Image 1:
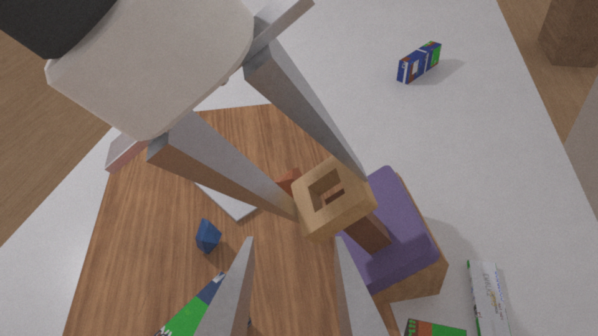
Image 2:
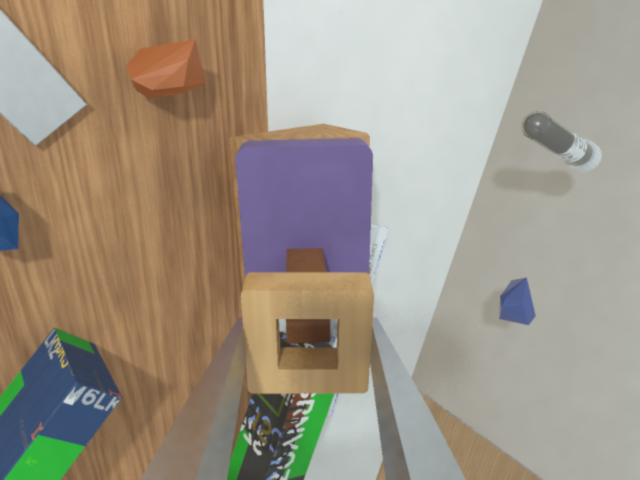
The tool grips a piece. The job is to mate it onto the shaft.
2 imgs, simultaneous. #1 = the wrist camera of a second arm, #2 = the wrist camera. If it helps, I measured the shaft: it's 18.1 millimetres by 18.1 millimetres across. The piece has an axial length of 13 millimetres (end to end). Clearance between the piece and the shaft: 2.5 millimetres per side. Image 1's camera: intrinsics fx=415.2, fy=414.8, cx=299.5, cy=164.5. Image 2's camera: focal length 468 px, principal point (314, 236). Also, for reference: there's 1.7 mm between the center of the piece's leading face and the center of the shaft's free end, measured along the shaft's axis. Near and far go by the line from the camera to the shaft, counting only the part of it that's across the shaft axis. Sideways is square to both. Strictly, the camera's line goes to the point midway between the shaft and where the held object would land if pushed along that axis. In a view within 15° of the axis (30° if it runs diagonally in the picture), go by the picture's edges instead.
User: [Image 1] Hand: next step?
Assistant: Tilt the piece's back end 2.8° up in the image, pivoting on its leading end. Then slide it straight on.
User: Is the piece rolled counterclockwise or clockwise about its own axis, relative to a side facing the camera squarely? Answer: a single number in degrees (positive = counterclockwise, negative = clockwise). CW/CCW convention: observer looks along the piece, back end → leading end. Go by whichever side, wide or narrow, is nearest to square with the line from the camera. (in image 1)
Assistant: -22.9
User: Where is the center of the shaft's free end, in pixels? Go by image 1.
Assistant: (339, 202)
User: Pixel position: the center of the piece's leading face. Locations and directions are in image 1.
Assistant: (337, 199)
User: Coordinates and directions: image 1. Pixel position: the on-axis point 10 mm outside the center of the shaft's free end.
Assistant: (330, 194)
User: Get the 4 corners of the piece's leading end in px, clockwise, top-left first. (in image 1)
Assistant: (302, 193), (356, 156), (379, 207), (315, 246)
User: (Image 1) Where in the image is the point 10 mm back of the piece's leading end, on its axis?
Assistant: (328, 192)
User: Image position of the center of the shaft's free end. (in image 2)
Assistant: (308, 324)
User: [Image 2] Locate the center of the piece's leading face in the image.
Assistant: (308, 323)
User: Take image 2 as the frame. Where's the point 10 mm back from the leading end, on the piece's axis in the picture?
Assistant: (307, 339)
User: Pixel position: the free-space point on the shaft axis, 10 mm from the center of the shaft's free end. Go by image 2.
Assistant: (309, 338)
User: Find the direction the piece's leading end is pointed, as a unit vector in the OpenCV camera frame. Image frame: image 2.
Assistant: [0.00, -0.42, 0.91]
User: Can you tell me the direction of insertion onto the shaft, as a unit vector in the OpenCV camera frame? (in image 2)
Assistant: [-0.04, -0.39, 0.92]
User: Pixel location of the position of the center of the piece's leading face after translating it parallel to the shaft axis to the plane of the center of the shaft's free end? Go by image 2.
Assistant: (308, 321)
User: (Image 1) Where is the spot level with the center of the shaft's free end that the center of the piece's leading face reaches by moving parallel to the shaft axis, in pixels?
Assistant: (338, 201)
